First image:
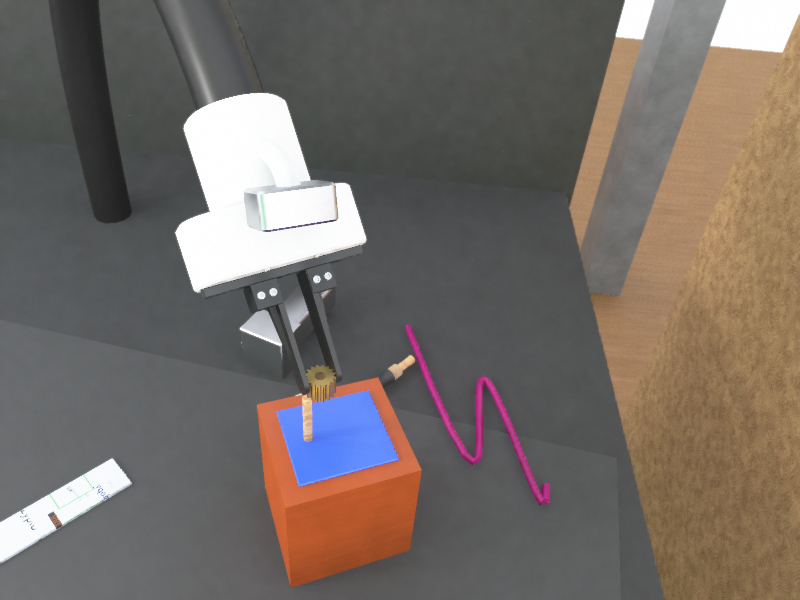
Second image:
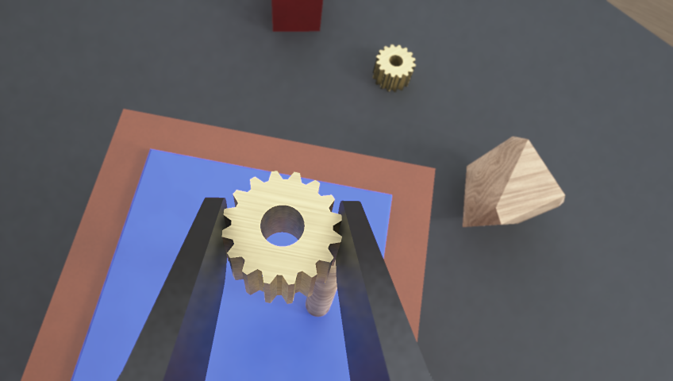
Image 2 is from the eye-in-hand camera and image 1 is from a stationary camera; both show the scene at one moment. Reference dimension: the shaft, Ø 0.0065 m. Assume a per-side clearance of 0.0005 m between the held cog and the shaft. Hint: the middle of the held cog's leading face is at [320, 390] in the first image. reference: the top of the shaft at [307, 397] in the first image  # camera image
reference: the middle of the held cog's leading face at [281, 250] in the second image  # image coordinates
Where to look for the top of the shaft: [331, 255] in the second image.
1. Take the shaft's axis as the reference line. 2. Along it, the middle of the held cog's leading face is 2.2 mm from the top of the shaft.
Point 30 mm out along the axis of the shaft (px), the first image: [306, 365]
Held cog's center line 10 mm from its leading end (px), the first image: [320, 380]
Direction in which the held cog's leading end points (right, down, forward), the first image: [-0.07, 0.77, 0.64]
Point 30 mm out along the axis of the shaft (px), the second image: [348, 196]
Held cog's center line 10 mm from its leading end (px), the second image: [282, 233]
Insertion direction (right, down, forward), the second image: [-0.09, 0.41, 0.91]
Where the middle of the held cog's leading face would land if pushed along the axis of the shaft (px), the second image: [281, 254]
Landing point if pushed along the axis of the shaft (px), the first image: [320, 392]
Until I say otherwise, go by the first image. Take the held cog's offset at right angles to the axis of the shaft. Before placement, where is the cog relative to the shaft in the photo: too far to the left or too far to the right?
It's too far to the right.
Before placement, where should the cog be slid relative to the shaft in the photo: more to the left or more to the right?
It should be slid more to the left.
